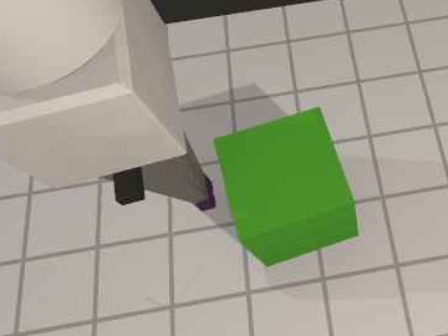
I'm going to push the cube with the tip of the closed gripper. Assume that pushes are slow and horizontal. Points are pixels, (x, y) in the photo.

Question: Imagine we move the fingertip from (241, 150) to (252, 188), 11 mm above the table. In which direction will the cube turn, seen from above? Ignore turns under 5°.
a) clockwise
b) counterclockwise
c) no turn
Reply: b
